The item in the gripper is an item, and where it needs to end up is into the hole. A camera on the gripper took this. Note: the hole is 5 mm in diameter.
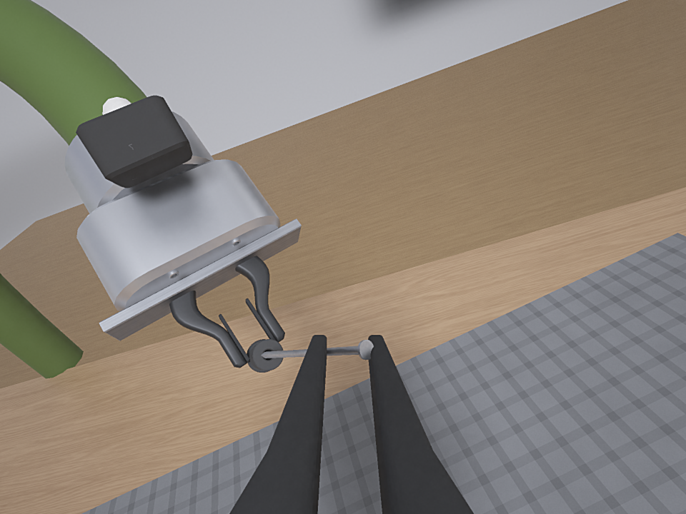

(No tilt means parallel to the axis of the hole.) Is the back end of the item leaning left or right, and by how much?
Right, 22°
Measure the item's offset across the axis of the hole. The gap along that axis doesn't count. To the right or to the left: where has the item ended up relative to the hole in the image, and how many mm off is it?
To the left, 3.4 mm
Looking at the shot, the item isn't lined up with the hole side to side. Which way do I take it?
Right
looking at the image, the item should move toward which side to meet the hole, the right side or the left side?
the right side
